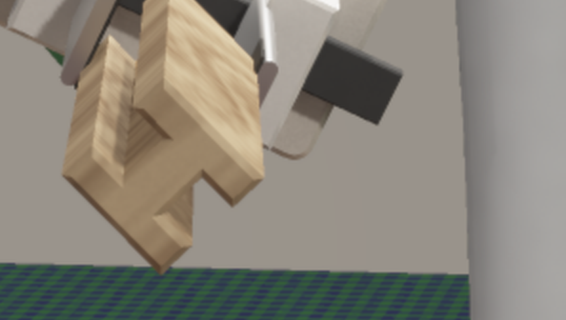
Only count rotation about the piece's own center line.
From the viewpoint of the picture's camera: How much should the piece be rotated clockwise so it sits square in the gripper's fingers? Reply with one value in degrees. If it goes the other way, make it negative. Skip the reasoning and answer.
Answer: -21
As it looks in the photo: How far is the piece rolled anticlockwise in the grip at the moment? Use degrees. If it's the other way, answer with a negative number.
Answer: -21
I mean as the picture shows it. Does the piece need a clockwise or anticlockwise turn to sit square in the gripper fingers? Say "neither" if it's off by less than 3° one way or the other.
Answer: anticlockwise
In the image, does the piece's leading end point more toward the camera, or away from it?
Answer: toward
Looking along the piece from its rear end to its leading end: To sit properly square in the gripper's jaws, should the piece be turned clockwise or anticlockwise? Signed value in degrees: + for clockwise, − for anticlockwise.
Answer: 21
